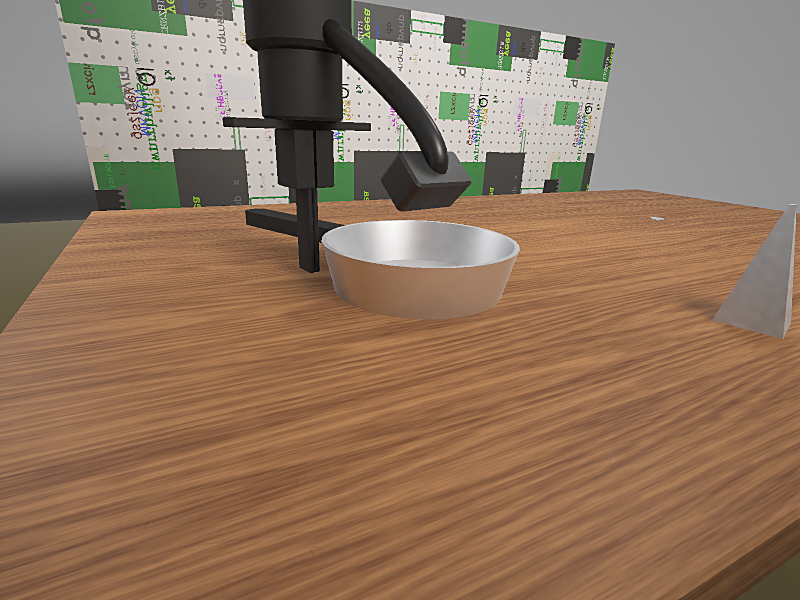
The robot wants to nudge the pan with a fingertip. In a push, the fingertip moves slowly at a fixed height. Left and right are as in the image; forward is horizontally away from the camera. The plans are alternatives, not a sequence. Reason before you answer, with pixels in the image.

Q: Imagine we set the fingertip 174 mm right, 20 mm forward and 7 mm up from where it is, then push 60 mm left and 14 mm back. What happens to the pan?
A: Center of mass: (407, 267)
Path: (519, 261) to (450, 264)
Looking along the push, its line passes 2 mm left of the center of mass.
That leaves almost no lever to turn it.
Answer: It slides along with almost no turn.

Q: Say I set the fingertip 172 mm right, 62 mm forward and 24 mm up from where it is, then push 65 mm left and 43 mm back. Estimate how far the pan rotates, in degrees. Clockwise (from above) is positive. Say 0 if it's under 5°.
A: Center of mass: (407, 267)
Path: (508, 230) to (441, 239)
Looking along the push, its line passes 1 mm right of the center of mass.
That leaves almost no lever to turn it.
Answer: 0

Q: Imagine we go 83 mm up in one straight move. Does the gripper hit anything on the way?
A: Path of the gripper's tip: (309, 269) to (305, 162)
Height above the table: 8 mm to 91 mm
Nothing is in the way.
Answer: No.
